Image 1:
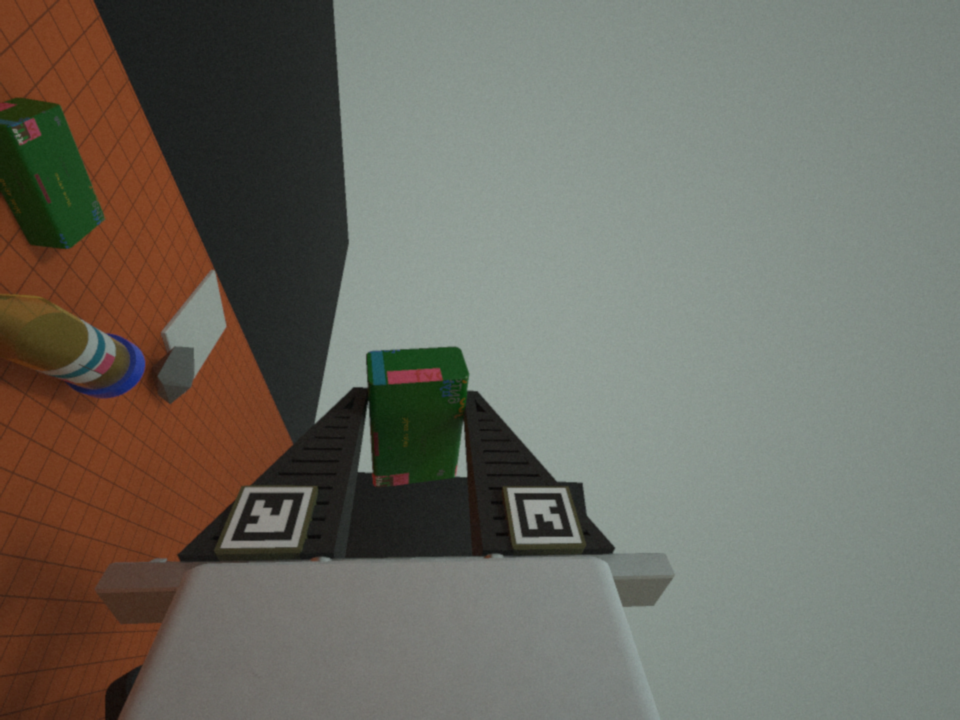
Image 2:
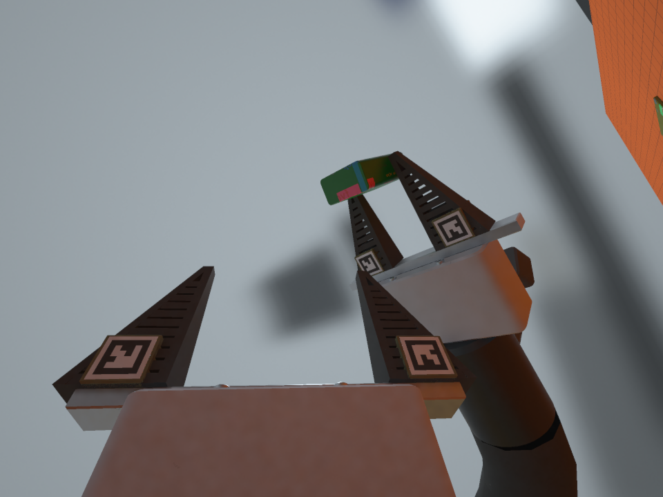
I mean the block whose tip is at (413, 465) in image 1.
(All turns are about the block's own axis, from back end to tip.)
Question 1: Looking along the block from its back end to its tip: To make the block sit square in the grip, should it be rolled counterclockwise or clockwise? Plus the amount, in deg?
9 degrees clockwise
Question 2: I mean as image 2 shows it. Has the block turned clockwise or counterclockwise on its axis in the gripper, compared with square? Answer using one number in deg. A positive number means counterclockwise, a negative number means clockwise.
-9
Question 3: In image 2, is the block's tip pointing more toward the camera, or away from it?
Toward
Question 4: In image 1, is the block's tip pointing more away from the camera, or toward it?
Away
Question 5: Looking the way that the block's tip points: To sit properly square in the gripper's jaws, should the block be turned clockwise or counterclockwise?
Clockwise
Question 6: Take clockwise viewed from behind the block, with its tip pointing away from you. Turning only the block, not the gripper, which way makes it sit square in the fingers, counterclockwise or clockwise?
Clockwise
